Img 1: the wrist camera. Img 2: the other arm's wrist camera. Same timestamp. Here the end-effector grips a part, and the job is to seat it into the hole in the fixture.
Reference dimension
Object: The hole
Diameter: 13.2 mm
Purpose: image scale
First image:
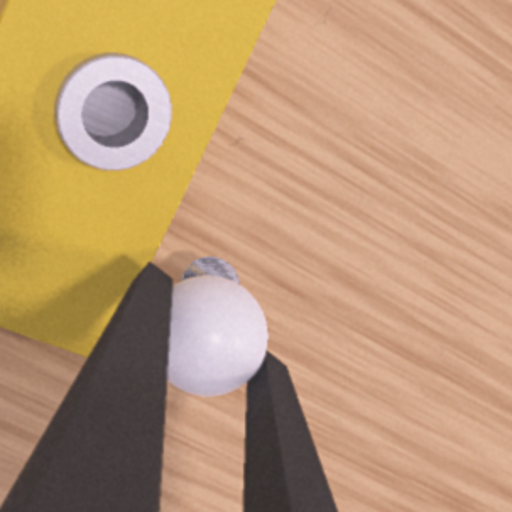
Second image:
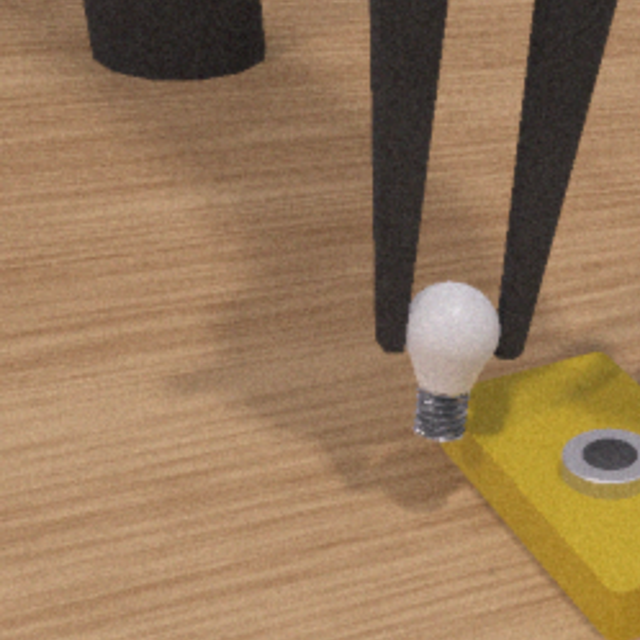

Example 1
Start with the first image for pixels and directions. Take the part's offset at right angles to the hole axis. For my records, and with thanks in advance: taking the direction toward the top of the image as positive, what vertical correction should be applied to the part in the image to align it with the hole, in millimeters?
+35 mm
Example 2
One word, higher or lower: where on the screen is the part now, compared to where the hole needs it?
lower
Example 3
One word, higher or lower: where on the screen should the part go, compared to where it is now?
higher
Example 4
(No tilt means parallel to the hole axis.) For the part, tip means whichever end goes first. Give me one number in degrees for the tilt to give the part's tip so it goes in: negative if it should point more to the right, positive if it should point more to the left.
+16°
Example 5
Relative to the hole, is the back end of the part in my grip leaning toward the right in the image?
No
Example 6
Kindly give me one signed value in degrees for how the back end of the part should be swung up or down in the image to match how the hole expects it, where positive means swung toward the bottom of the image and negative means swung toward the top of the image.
-2°
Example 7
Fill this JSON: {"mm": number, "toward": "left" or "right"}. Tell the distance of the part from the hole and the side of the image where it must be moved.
{"mm": 19, "toward": "left"}
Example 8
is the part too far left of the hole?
no
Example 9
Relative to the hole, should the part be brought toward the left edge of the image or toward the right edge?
It should be brought toward the left edge.
